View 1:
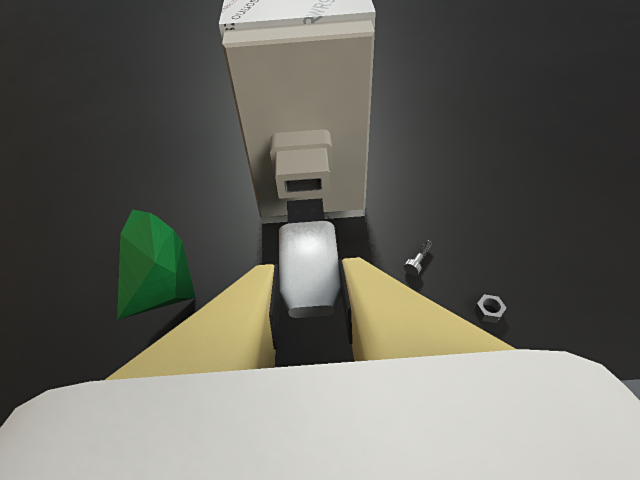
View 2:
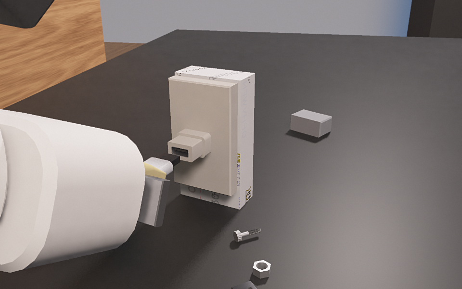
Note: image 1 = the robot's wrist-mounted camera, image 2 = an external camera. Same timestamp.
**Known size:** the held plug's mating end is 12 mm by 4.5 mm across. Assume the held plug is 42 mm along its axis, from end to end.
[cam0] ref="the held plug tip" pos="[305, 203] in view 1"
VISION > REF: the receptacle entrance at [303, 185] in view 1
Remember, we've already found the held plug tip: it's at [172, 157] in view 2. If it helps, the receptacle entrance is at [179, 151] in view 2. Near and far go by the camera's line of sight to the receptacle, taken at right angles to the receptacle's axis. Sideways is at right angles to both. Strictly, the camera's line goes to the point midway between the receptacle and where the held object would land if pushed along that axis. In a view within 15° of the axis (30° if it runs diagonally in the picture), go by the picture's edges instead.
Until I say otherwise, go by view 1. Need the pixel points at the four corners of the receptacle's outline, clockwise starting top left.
[284, 181], [320, 178], [321, 189], [286, 191]
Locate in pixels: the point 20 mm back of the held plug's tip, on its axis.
[307, 249]
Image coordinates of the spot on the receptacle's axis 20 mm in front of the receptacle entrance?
[305, 226]
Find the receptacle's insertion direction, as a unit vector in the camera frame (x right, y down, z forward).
[-0.05, -0.76, 0.65]
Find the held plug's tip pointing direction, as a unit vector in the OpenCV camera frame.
[-0.05, -0.76, 0.65]
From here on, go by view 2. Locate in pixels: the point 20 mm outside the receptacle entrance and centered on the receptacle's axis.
[162, 163]
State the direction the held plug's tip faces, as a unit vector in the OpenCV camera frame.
[0.45, -0.35, 0.82]
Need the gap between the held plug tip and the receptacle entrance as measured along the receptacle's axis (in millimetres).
9.4
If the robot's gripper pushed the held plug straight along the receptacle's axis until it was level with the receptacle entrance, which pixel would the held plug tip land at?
[180, 152]
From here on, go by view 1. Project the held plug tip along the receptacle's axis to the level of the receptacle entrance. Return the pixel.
[304, 185]
